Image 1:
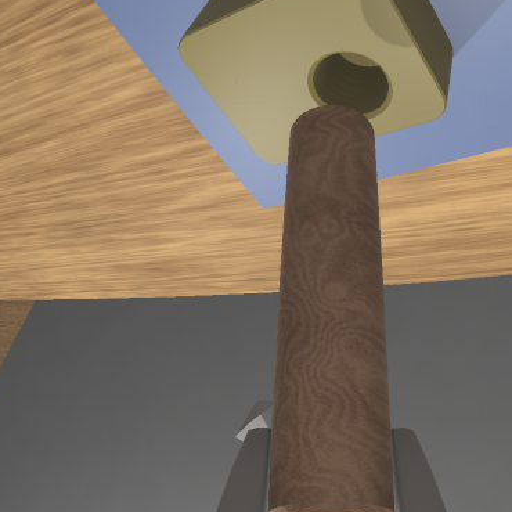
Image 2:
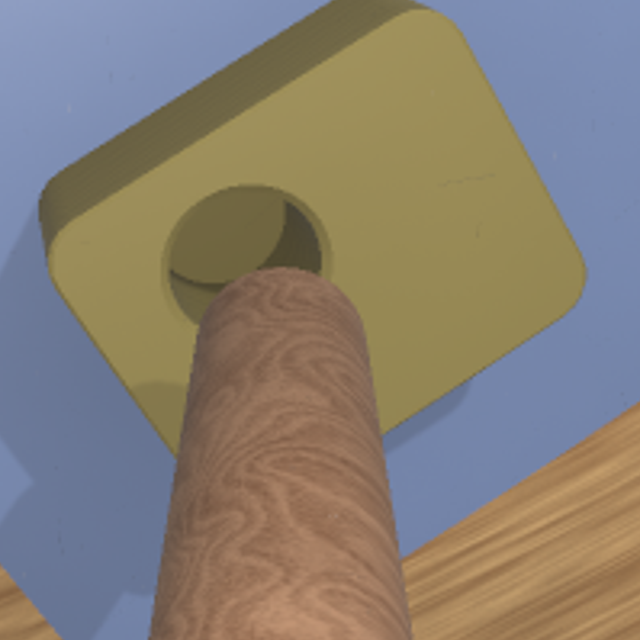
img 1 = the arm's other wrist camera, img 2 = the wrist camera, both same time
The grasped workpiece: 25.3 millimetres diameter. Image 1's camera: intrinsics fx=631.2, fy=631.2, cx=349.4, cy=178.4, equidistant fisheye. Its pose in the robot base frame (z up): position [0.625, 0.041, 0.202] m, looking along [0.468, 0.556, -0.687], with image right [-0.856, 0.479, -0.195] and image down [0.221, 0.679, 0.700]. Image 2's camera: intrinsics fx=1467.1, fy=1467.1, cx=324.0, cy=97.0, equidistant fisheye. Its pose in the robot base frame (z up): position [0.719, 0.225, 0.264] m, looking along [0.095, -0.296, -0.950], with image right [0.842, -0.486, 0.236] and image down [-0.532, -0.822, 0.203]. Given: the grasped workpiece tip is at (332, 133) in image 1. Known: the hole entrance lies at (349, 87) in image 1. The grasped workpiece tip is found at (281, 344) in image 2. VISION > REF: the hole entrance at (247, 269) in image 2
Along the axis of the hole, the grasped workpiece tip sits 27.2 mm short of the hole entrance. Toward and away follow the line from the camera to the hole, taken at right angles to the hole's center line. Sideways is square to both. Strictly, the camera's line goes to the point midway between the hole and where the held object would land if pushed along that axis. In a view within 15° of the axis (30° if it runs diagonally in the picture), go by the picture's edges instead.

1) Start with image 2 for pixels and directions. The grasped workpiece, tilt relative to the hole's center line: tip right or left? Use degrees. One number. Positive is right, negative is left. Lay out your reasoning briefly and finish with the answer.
Tip at (281, 344)
50 mm back along its center line: (280, 492)
If it were straight, that would be at (369, 495)
The difference has a component of 74.5 px left
At about 8.49 px/mm, that's 74.5 / 8.49 = 8.8 mm
Its rear end leans asin(8.8 / 50) = 10° that way, so its tip points right
Final answer: +10
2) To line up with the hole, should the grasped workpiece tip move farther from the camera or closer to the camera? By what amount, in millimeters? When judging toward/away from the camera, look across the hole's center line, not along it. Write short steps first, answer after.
Image 2: tip at (281, 344), hole at (247, 269)
Image 1: tip at (332, 133), hole at (349, 87)
Let g be the gap along the axis, d the offset away from image 2's camera, and s the offset to the right in image 2
s ≈ -1.4 mm
In image 2 it looks 12.2 mm out along the axis: 0.36 g + 0.93 d + 0.01 s = 12.2
In image 1 it looks 14.8 mm out along the axis: 0.62 g - 0.59 d + 0.52 s = 14.8
Solving: g = 27.4 mm, d = 2.5 mm
Final answer: closer, 2.5 mm
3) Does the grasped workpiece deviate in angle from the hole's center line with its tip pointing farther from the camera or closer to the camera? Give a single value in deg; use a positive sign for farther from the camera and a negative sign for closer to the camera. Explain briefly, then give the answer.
Tip at (281, 344)
50 mm back along its center line: (280, 492)
If it were straight, that would be at (369, 495)
The difference has a component of 42.4 px closer to the camera
At about 7.28 px/mm, that's 42.4 / 7.28 = 5.8 mm
Its rear end leans asin(5.8 / 50) = 7° that way, so its tip points farther from the camera
Final answer: +7
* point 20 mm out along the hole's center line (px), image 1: (336, 125)
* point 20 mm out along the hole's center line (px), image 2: (271, 310)
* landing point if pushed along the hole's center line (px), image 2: (247, 285)
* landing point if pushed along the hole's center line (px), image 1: (349, 80)
